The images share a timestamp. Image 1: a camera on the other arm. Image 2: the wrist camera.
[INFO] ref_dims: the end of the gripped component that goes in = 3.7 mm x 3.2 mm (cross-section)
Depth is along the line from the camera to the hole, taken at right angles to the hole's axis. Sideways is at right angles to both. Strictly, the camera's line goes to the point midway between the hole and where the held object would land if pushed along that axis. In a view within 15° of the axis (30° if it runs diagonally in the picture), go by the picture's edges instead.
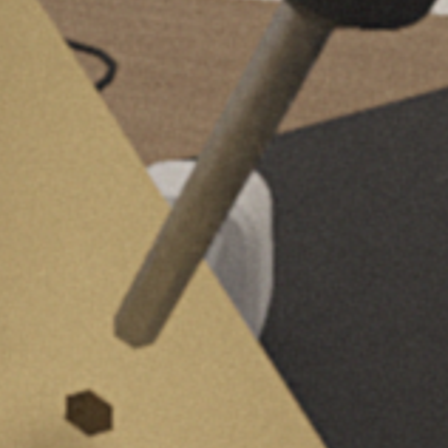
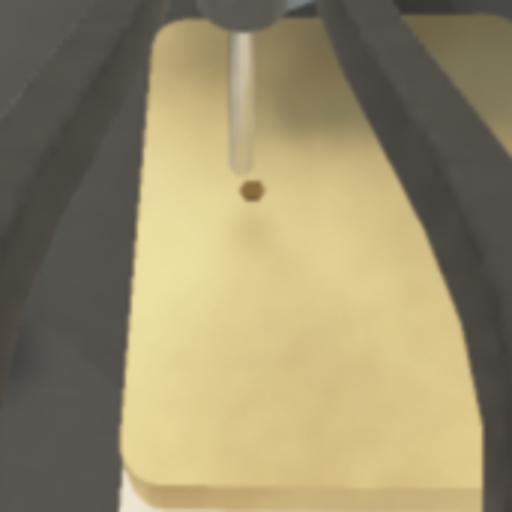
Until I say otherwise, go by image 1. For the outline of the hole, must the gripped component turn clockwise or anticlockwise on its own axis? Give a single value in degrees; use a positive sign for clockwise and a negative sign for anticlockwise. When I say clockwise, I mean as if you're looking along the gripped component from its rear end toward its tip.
-1

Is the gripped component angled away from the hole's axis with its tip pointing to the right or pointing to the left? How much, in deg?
right, 2 degrees

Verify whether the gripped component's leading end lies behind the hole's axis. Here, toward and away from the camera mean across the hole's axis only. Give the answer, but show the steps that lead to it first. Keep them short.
Image 1: tip at (133, 331), hole at (89, 412)
Image 2: tip at (241, 168), hole at (252, 190)
Let g be the gap along the axis, d the offset away from image 1's camera, and s the offset to the right in image 1
s ≈ -0.4 mm
In image 1 it looks 6.7 mm out along the axis: 0.65 g + 0.76 d = 6.7
In image 2 it looks 3.4 mm out along the axis: 0.57 g - 0.44 d + 0.7 s = 3.4
Solving: g = 8.0 mm, d = 2.0 mm
Answer: yes

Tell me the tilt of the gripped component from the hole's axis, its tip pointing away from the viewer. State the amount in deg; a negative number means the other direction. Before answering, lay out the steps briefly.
If it were straight, the gripped component would be seen about 43° from end-on
It's seen about 41° from end-on
Its rear end leans 43 - 41 = 2° toward the viewer, so its tip points away from the viewer
Answer: 2
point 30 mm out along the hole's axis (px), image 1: (248, 154)
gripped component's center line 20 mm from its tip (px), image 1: (230, 156)
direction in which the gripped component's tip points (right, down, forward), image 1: [-0.36, 0.58, 0.73]
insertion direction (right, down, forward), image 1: [-0.40, 0.59, 0.70]
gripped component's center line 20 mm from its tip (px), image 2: (242, 85)
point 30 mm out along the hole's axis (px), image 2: (244, 68)
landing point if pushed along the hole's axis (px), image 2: (243, 198)
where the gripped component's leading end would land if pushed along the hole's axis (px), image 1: (95, 393)

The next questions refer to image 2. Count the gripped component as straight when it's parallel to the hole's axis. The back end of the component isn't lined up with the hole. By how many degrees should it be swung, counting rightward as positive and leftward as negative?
-3°

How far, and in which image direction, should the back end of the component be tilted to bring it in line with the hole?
3° to the left
